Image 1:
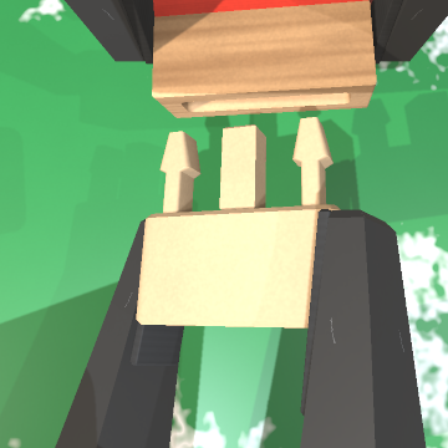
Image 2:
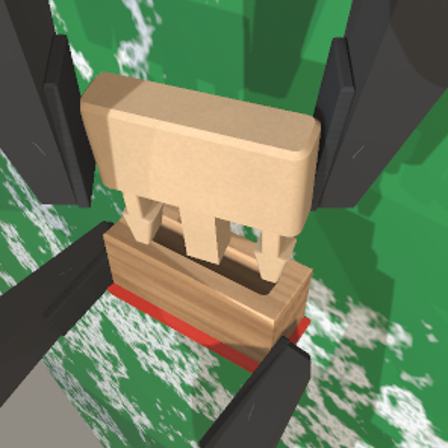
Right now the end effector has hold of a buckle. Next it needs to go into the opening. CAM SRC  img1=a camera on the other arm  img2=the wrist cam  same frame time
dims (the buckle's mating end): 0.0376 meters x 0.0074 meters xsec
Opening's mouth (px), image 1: [266, 103]
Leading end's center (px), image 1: [244, 130]
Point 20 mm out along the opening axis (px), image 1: [268, 189]
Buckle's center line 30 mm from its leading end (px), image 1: [241, 272]
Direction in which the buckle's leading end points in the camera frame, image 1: [0.01, -0.94, 0.35]
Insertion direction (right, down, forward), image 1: [-0.03, -0.97, 0.23]
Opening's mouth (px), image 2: [204, 250]
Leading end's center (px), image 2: [209, 248]
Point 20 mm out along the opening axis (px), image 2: [202, 187]
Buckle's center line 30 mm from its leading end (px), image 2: [198, 151]
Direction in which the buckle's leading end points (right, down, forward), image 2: [0.08, 0.55, 0.83]
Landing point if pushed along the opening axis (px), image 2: [209, 269]
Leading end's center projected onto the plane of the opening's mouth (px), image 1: [244, 98]
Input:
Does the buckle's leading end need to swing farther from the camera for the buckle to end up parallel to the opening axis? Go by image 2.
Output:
No
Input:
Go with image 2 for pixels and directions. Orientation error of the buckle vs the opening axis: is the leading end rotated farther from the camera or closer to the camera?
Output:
Farther
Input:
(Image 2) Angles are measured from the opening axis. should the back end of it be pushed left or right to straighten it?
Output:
right
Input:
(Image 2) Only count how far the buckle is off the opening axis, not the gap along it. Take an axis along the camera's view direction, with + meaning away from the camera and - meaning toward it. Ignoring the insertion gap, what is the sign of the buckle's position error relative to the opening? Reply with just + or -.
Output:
-
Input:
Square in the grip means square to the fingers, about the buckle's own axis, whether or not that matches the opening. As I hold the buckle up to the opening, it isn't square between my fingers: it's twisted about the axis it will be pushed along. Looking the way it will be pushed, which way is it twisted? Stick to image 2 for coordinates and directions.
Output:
Clockwise
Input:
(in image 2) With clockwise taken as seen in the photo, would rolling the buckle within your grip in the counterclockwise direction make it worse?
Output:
No
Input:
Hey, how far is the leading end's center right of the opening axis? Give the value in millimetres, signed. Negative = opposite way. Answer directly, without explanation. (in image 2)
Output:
+1
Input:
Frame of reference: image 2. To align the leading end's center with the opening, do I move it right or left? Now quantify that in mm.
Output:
Left, 1 mm
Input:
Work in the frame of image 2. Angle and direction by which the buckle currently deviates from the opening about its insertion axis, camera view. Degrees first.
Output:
11° counterclockwise
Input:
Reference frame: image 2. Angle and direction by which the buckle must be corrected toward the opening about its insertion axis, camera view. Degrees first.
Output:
11° clockwise
